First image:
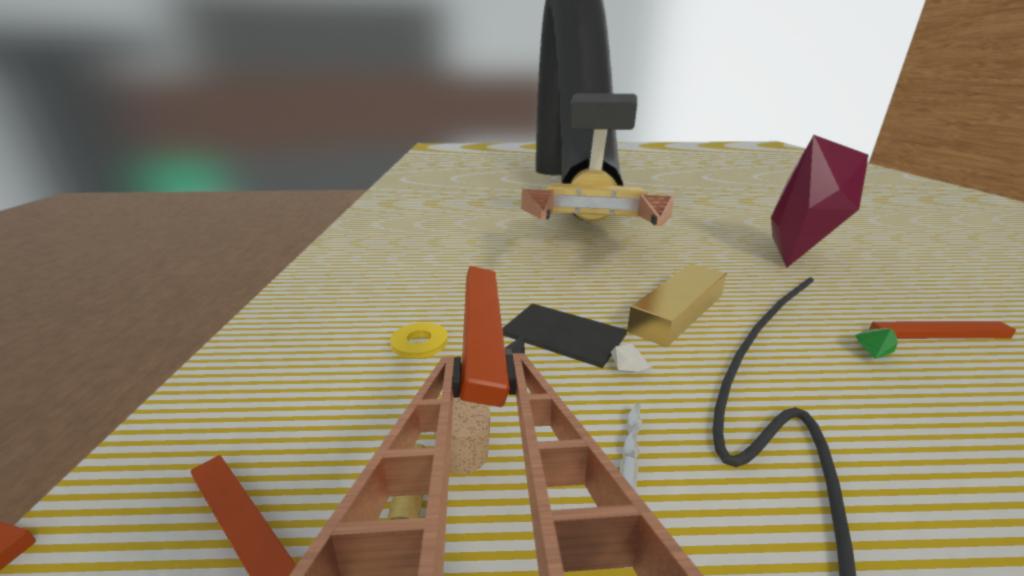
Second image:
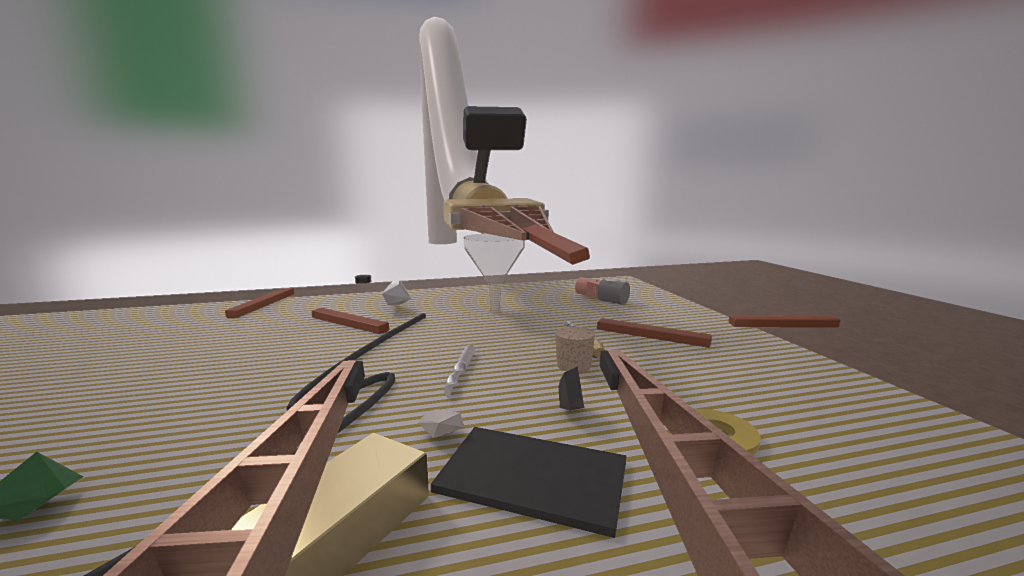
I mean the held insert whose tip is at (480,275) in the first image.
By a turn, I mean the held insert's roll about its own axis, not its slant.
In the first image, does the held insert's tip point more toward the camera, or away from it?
away
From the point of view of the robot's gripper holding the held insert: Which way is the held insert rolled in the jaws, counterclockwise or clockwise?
clockwise
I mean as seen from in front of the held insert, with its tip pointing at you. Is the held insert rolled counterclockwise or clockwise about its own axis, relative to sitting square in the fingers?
counterclockwise
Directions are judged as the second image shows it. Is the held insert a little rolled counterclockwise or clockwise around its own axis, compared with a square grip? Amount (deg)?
counterclockwise, 15°
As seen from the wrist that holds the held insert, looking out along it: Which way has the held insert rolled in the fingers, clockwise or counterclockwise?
clockwise
